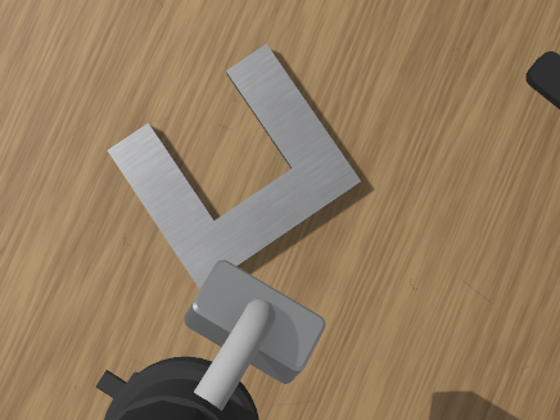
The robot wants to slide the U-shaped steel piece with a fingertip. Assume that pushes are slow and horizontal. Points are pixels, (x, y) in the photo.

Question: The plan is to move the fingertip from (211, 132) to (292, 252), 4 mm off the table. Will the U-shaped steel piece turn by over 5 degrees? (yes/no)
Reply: no
